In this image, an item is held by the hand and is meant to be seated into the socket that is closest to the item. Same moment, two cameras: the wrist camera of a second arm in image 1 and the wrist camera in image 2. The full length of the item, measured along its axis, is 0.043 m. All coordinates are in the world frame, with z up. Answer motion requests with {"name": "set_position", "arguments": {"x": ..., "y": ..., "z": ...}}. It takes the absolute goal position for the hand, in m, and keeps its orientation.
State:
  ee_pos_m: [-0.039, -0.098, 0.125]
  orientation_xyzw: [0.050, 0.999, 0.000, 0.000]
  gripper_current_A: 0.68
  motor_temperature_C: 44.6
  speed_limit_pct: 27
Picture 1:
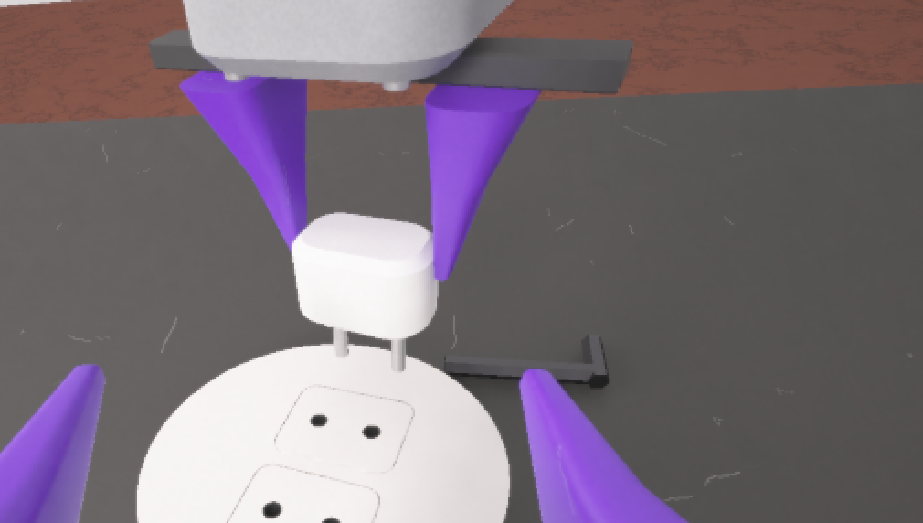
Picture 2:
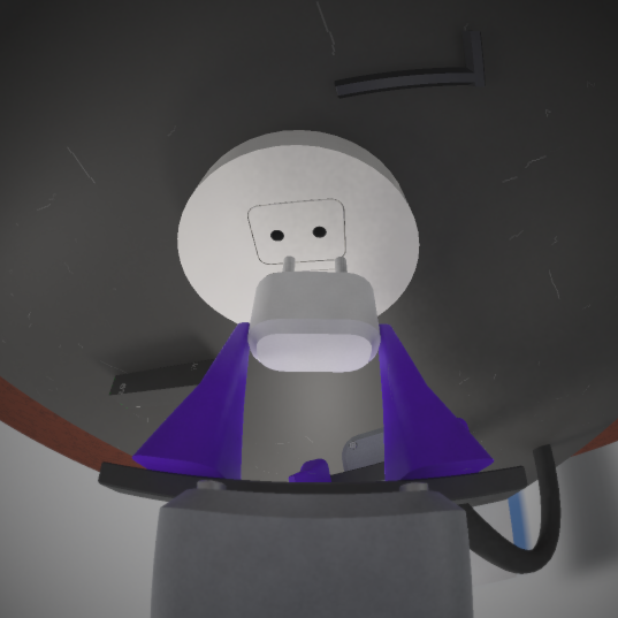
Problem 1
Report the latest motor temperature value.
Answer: 44.6 C
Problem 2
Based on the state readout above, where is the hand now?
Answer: [-0.039, -0.098, 0.125]
